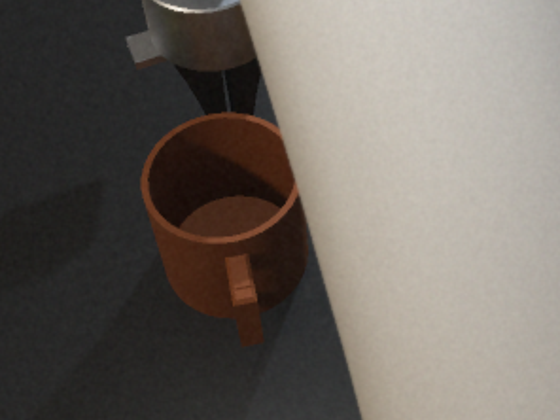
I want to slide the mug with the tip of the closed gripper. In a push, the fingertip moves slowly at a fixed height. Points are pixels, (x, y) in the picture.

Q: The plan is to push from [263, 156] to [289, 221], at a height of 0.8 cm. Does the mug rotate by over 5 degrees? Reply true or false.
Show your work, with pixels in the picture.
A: In the picture, it goes mostly down.
The center of mass is at [232, 232]. Projected to the push's height, it's at [236, 254].
The push's line passes right of the center of mass.
Pushing down, right of the center of mass, turns it clockwise.
Answer: true
